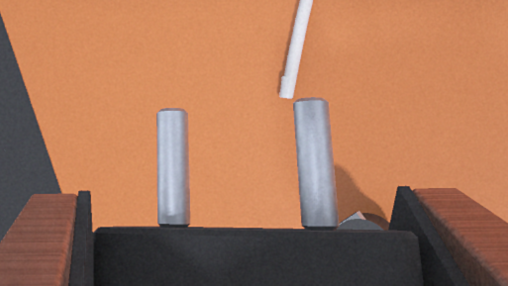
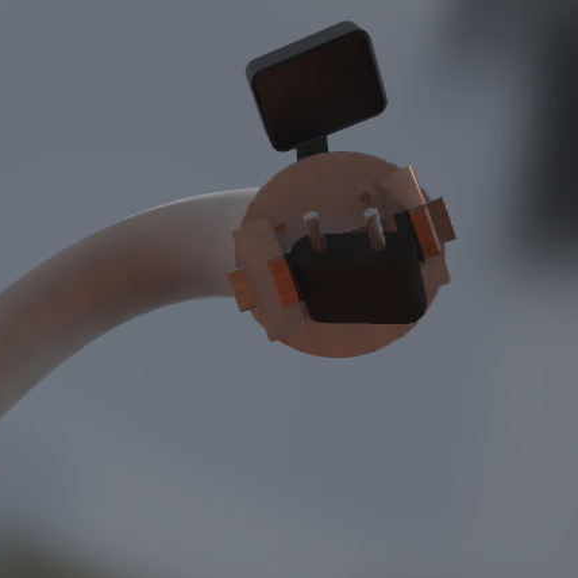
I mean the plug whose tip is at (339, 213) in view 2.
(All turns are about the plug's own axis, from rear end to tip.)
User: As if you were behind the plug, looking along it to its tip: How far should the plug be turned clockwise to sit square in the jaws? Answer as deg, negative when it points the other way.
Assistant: 27
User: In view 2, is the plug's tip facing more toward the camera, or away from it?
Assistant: toward
